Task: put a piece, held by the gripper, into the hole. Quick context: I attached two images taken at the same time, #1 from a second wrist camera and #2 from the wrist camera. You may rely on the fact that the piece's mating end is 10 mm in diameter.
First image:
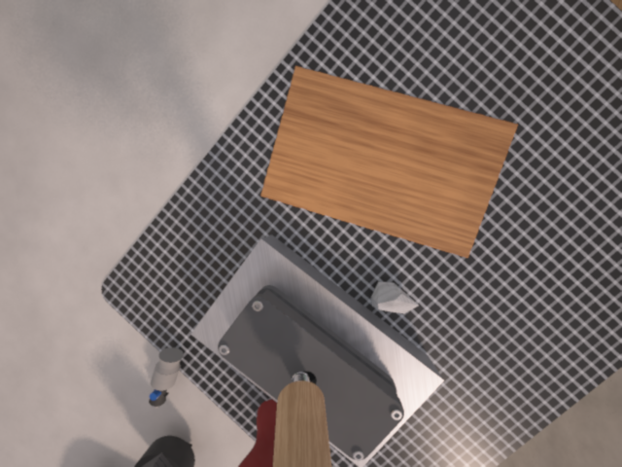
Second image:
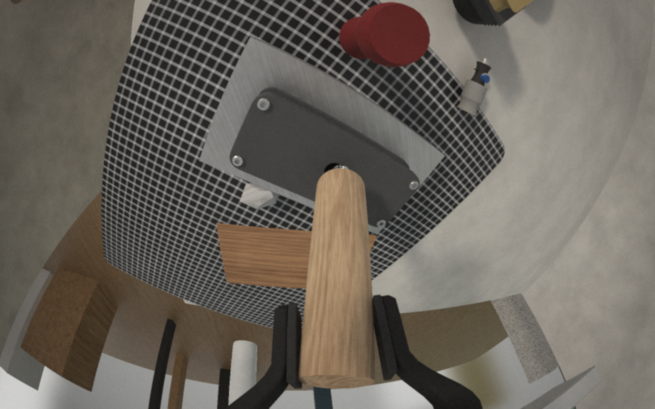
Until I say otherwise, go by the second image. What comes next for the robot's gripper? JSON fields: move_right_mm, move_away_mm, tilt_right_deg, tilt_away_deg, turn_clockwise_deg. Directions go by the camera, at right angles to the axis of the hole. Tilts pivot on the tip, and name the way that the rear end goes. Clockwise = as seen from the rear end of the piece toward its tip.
{"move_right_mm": -3.6, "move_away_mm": -1.2, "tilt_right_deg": 8, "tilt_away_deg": 2, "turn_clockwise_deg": 0}
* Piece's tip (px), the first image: (300, 379)
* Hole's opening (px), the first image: (307, 379)
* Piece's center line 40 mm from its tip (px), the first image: (301, 446)
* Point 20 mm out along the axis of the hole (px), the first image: (302, 407)
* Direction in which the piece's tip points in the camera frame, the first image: [-0.06, -0.10, 0.99]
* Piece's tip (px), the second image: (340, 172)
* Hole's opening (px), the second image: (333, 171)
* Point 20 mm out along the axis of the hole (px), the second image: (338, 191)
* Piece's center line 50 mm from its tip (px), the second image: (340, 237)
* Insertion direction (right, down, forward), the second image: [-0.10, -0.60, 0.80]
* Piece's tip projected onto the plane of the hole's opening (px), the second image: (340, 171)
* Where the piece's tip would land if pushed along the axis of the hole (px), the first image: (300, 378)
